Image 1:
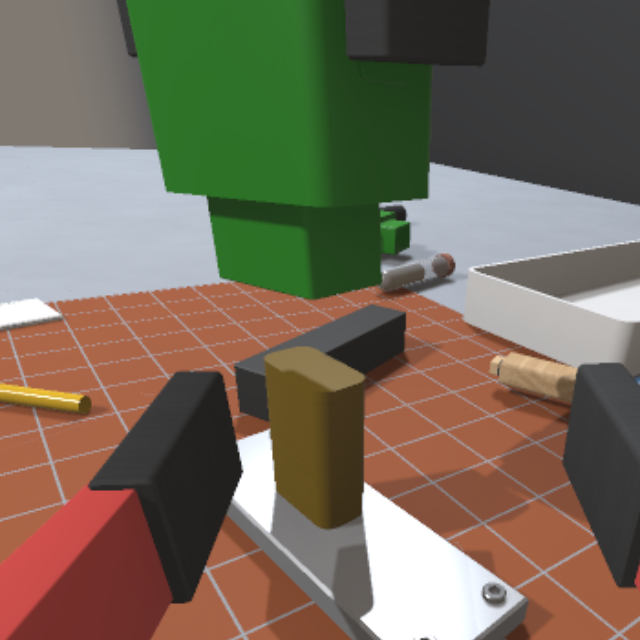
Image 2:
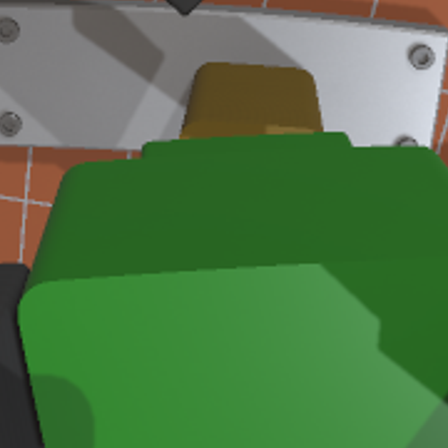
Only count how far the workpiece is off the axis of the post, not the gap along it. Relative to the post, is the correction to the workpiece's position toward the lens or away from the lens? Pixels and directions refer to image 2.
Away from the lens
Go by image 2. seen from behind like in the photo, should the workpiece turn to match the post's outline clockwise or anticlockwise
clockwise
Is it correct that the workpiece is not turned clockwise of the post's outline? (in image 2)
Yes
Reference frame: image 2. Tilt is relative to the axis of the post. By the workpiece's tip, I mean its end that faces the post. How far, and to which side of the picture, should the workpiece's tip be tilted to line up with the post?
4.8° to the right
